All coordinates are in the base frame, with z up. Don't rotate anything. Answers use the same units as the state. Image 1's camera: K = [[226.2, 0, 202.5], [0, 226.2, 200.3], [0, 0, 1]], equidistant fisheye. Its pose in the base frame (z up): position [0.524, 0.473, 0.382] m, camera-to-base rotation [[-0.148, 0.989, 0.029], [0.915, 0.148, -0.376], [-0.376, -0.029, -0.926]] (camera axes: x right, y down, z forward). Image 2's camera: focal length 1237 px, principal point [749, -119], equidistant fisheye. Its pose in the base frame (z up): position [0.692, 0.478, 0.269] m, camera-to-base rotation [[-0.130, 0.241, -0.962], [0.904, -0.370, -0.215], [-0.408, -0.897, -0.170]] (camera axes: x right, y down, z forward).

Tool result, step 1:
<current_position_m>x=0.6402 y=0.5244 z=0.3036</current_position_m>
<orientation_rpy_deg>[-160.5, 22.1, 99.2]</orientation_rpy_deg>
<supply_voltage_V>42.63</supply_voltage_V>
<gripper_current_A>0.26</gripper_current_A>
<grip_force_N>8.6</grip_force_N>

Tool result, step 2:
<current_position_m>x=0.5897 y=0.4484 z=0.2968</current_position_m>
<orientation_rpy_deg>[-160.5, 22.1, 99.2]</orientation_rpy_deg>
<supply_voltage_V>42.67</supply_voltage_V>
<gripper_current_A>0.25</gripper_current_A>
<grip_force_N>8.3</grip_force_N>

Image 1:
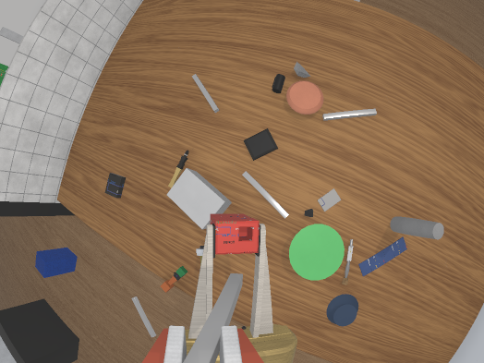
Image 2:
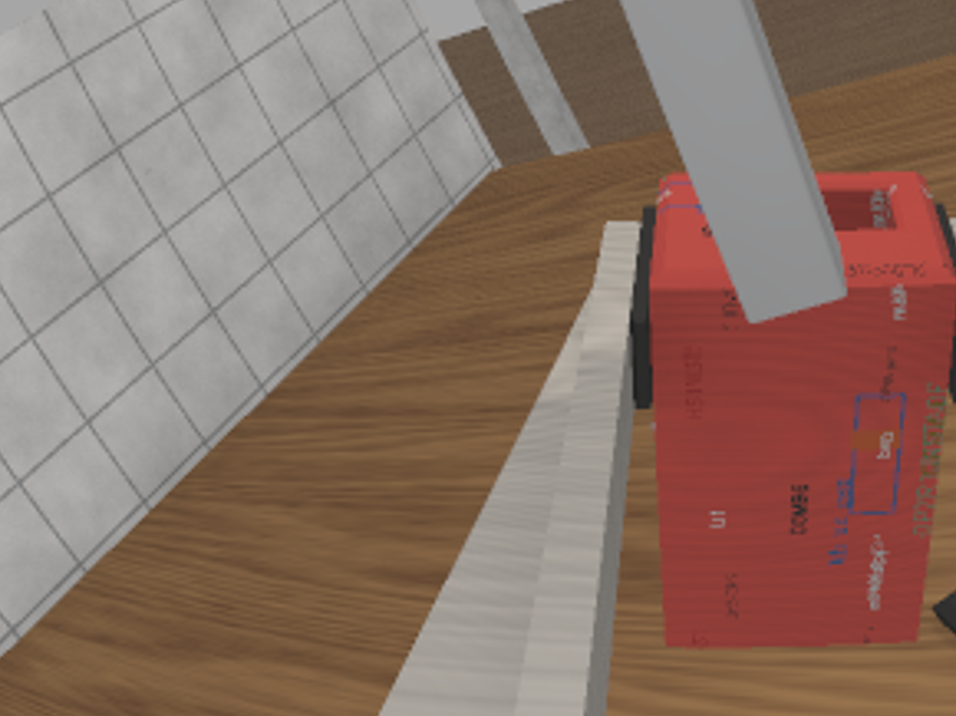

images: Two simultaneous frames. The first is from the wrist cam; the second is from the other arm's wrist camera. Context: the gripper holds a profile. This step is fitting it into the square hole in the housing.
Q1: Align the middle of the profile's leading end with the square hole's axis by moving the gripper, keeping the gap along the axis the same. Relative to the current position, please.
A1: x=-0.0358 y=0.0034 z=-0.0016

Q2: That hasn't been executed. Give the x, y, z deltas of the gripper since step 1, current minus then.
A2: x=-0.0505 y=-0.0760 z=-0.0068
